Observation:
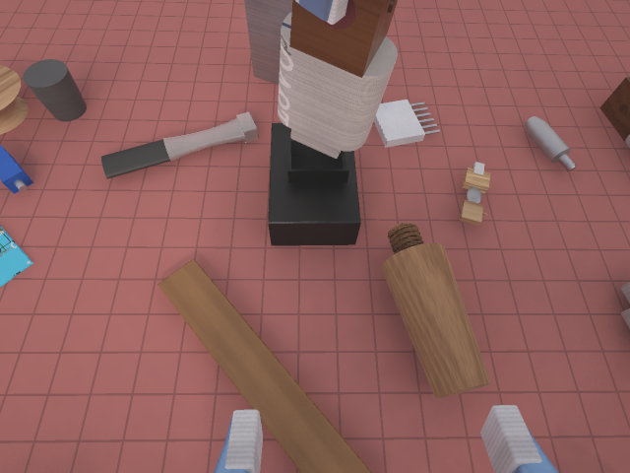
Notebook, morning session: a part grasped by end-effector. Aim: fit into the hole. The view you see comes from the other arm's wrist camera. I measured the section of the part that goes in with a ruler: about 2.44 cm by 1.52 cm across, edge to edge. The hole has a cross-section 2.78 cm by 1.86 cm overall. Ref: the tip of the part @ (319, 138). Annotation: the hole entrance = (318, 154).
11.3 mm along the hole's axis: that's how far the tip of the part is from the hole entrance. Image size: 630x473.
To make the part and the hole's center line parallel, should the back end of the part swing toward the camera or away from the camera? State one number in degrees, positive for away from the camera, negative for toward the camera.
+4.7
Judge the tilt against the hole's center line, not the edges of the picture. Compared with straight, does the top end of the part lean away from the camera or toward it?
toward
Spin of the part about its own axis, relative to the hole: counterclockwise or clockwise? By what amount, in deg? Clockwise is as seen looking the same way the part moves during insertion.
25.8° clockwise
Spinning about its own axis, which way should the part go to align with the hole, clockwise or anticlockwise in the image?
It should go anticlockwise.
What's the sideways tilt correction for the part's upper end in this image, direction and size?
Left, 5.2°
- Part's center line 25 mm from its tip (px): (327, 101)
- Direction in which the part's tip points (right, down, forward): [-0.12, 0.41, 0.91]
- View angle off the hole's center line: 40.7°
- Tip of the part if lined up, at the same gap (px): (318, 139)
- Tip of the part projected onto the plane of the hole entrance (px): (319, 153)
